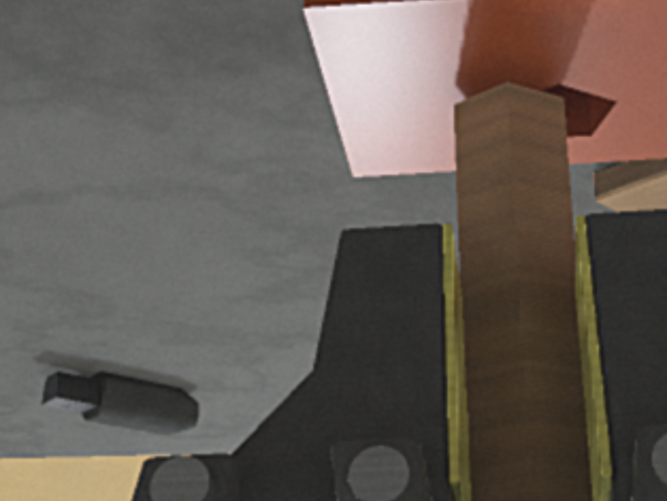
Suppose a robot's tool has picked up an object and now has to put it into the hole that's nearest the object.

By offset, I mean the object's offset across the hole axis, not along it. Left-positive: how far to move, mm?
-5.0 mm

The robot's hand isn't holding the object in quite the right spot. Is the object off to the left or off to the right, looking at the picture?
It's off to the left.

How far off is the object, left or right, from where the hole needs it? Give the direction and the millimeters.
5.0 mm left

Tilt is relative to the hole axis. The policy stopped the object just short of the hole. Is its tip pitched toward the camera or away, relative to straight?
Its tip is pitched toward the camera.

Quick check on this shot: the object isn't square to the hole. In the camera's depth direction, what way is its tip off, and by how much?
Toward the camera, 2°

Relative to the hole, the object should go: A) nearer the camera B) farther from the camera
B

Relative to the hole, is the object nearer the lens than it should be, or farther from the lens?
Nearer

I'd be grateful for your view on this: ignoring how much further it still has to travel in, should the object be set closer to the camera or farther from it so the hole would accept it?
farther
